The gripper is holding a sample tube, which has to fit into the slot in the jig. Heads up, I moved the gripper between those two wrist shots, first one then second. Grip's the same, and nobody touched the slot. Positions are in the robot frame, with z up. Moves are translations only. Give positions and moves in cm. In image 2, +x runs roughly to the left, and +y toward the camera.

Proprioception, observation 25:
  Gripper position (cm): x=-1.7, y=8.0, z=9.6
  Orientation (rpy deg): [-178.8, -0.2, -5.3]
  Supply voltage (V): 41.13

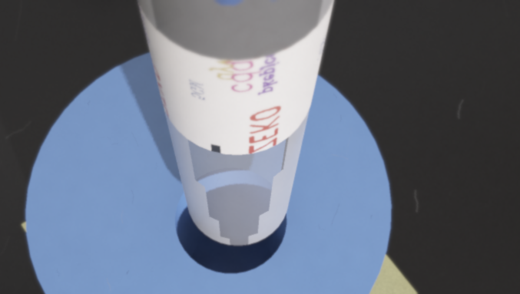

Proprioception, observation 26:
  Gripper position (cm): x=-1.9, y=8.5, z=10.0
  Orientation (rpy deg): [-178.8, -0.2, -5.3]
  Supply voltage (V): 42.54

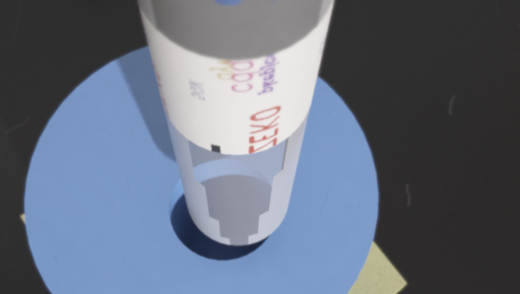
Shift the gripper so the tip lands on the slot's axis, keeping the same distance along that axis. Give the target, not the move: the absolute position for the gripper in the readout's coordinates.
x=-1.6, y=8.3, z=10.0

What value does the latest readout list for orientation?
[-178.8, -0.2, -5.3]

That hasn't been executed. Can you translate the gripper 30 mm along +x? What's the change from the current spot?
x=3.0, y=0.0, z=0.0
